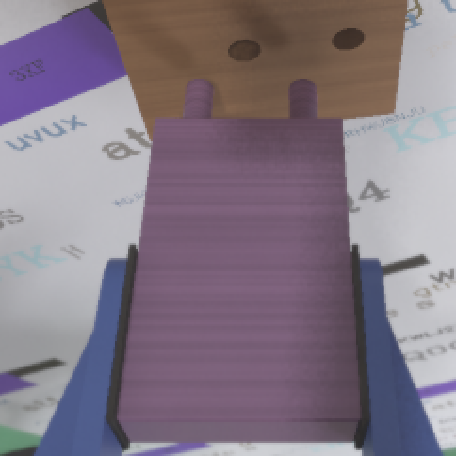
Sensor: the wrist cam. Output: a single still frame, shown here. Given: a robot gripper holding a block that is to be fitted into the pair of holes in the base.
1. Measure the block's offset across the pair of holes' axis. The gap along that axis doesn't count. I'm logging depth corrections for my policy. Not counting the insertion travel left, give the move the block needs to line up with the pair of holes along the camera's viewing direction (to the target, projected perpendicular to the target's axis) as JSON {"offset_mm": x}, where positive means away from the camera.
{"offset_mm": -6.1}

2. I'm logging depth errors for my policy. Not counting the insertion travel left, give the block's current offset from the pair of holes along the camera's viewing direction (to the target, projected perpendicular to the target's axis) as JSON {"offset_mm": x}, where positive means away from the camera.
{"offset_mm": 6.1}

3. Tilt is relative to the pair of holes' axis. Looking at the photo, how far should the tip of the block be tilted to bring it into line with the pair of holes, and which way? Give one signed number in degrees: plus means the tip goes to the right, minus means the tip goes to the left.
-6°

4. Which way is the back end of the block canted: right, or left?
It's canted left.

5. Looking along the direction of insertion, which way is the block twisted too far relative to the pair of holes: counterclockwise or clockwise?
clockwise

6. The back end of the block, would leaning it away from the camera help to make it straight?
Yes

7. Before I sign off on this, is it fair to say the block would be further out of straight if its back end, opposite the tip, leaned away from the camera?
No

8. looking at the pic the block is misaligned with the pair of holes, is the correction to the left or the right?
to the right

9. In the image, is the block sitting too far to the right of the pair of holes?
No

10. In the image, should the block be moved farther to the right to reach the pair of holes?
Yes
